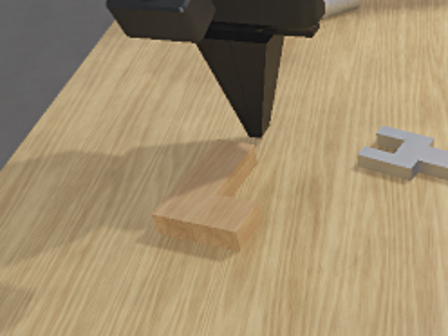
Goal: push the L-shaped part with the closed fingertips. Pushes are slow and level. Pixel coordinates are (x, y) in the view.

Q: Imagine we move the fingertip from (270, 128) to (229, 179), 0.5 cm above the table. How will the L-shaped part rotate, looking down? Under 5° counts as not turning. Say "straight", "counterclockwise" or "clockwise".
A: straight
